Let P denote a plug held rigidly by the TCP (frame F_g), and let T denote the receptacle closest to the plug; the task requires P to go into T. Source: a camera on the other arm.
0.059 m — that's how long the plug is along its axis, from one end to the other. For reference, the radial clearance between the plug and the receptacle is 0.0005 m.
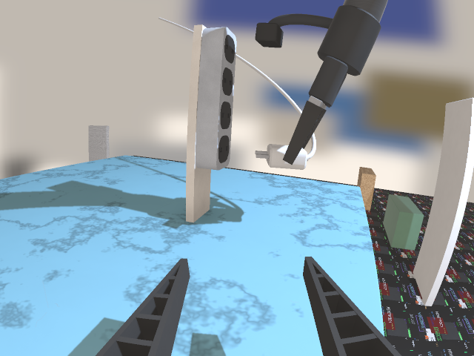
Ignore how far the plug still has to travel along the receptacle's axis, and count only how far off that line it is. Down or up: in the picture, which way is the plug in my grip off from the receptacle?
down
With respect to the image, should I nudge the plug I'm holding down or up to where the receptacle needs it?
up
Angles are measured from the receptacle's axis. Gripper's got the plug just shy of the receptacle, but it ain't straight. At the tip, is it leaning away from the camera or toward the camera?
Toward
